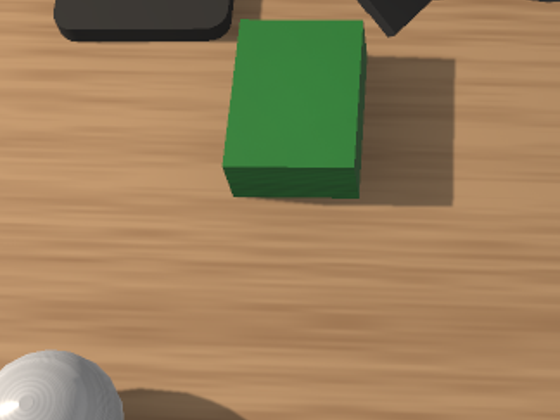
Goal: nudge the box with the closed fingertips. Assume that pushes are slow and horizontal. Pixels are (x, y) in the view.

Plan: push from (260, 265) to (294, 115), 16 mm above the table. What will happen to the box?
It slides along with almost no turn.
